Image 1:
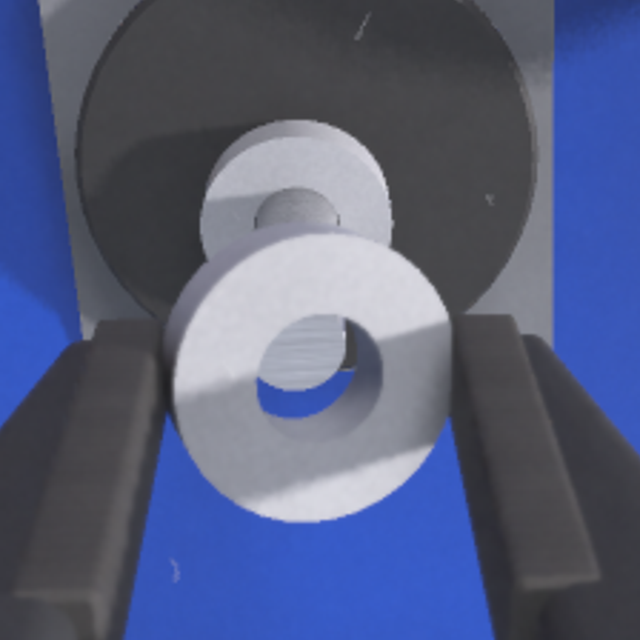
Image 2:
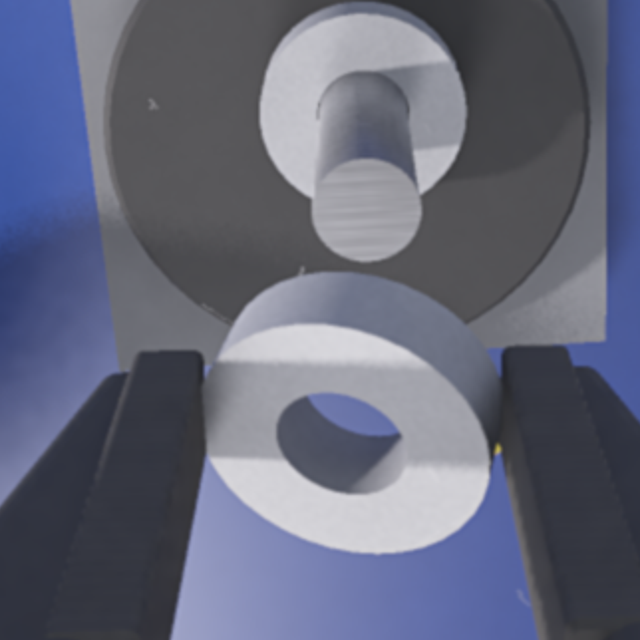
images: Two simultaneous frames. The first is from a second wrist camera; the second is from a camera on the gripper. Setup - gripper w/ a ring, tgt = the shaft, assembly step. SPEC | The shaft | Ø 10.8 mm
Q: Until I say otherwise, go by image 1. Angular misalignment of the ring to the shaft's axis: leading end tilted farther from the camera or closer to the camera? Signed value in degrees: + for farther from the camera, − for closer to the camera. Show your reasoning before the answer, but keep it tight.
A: Leading end at x=298, y=357
10 mm back along its center line: x=329, y=387
If it were straight, that would be at x=297, y=415
The difference has a component of 24.3 px closer to the camera
At about 10.6 px/mm, that's 24.3 / 10.6 = 2.3 mm
Its rear end leans asin(2.3 / 10) = 13° that way, so its leading end points farther from the camera
Answer: 13
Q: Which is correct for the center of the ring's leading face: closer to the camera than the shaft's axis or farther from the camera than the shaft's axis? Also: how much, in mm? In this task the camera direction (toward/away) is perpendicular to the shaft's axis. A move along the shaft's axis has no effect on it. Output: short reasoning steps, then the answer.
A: Image 1: leading end at x=298, y=357, shaft at x=295, y=345
Image 2: leading end at x=364, y=386, shaft at x=366, y=210
Let g be the gap along the axis, d the offset away from image 1's camera, and s the offset to the right in image 1
s ≈ 0.3 mm
In image 1 it looks 1.1 mm out along the axis: 0.46 g + 0.89 d = 1.1
In image 2 it looks 15.3 mm out along the axis: 0.35 g - 0.93 d - 0.04 s = 15.3
Solving: g = 19.8 mm, d = -9.0 mm
Answer: 9.0 mm closer
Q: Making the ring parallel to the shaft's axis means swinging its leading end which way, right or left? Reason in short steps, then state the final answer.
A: Leading end at x=298, y=357
10 mm back along its center line: x=329, y=387
If it were straight, that would be at x=297, y=415
The difference has a component of 32.0 px right
At about 12.05 px/mm, that's 32.0 / 12.05 = 2.7 mm
Its rear end leans asin(2.7 / 10) = 16° that way, so its leading end points left
Answer: Right
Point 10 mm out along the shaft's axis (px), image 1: x=294, y=393
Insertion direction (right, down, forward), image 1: [-0.07, -0.33, 0.94]
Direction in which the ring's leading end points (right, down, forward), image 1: [-0.33, -0.10, 0.94]
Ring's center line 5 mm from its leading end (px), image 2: x=348, y=425
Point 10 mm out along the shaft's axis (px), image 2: x=367, y=249
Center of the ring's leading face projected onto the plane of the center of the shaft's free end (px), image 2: x=362, y=294
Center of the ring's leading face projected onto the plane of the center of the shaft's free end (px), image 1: x=298, y=268
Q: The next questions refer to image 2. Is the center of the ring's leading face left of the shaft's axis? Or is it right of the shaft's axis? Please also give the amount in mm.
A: 0.7 mm left
